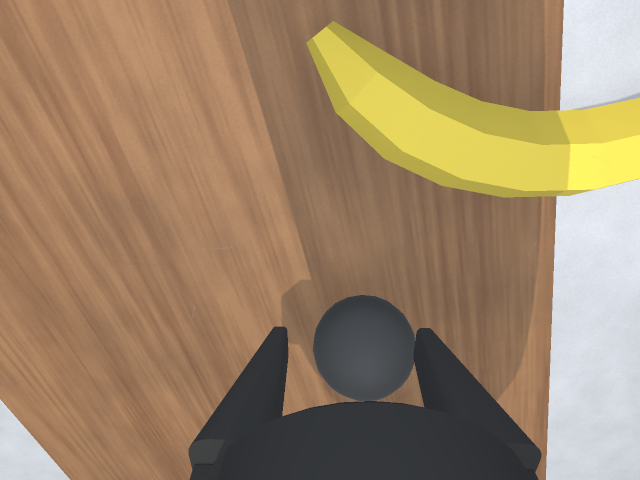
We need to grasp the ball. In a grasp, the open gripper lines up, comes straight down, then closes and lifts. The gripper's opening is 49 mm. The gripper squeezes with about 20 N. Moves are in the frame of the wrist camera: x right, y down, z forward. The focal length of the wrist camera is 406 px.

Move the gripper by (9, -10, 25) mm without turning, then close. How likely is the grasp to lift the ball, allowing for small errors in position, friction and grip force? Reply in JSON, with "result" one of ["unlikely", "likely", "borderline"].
{"result": "unlikely"}
